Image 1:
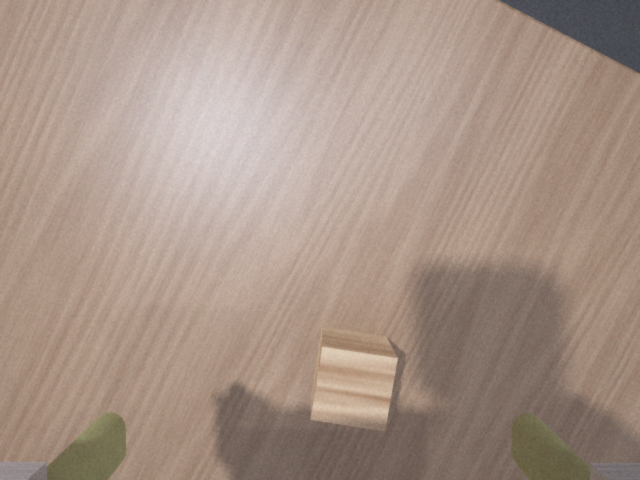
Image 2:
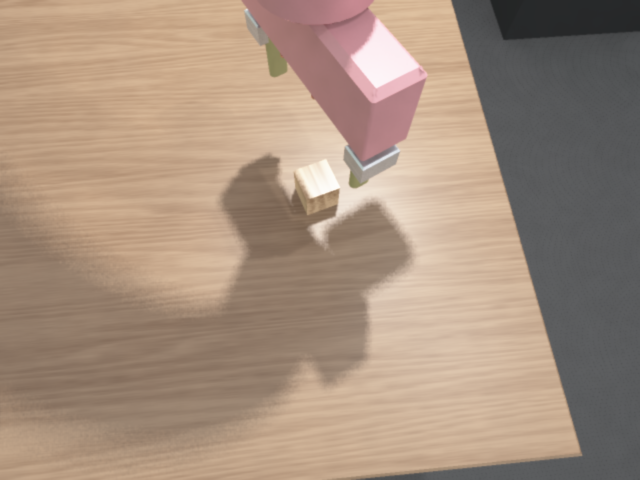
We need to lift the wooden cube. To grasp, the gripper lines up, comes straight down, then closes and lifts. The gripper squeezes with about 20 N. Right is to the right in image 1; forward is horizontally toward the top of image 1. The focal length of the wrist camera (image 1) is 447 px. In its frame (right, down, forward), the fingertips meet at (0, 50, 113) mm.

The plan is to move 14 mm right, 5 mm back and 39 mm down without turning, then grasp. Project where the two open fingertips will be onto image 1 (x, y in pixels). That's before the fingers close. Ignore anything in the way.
(218, 391) and (499, 391)

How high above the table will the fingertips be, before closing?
35 mm

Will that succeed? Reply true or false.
false
